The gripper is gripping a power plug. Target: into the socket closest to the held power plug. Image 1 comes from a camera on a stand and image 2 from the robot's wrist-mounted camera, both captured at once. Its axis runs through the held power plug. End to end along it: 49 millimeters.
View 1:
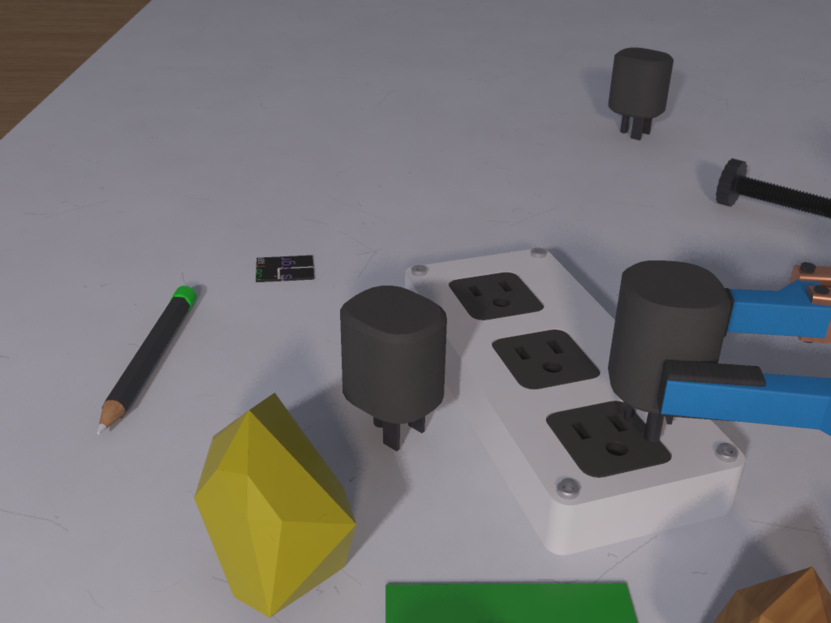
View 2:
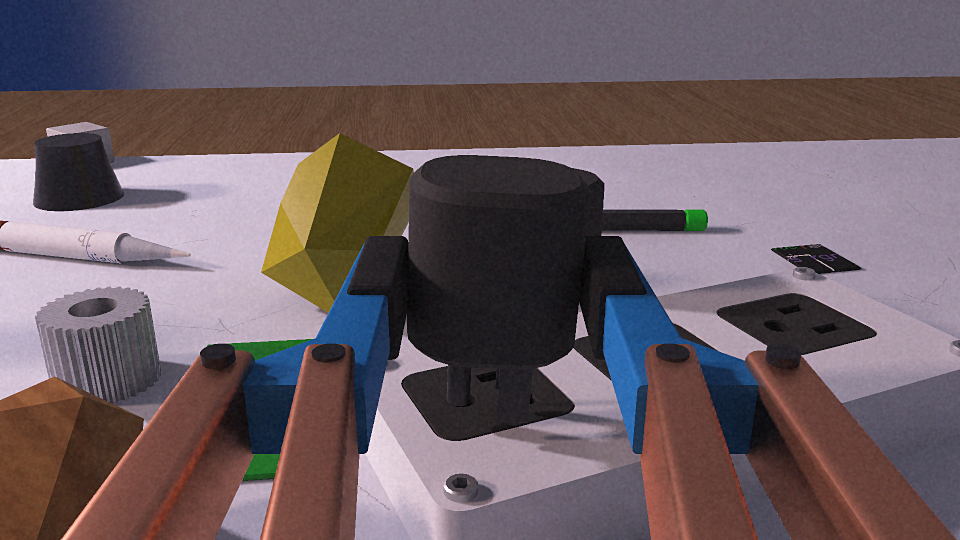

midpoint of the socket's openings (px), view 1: (607, 436)
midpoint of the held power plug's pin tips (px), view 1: (649, 427)
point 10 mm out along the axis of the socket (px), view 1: (611, 410)
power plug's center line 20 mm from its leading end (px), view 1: (659, 372)
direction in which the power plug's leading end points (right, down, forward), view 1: [-0.03, 0.88, 0.48]
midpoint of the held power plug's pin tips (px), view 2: (486, 403)
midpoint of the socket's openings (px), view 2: (486, 393)
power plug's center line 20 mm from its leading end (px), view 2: (491, 316)
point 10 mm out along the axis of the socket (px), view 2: (486, 353)
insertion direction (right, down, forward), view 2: [0.00, 0.93, 0.38]
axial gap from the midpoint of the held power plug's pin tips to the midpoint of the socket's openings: 4.7 mm
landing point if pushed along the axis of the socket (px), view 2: (486, 422)
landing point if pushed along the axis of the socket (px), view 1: (646, 439)
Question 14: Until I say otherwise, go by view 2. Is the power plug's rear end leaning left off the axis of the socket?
no
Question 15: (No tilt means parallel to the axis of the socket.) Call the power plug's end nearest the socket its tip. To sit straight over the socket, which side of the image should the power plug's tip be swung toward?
Right
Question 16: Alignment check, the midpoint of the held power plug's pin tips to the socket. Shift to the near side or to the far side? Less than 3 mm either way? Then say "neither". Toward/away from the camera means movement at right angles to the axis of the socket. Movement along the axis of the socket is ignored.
far side
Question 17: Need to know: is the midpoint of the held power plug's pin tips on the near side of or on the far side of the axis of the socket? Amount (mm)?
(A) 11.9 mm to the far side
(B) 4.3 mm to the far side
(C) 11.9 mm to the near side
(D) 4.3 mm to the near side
C
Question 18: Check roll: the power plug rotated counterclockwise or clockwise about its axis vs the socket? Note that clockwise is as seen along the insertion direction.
clockwise
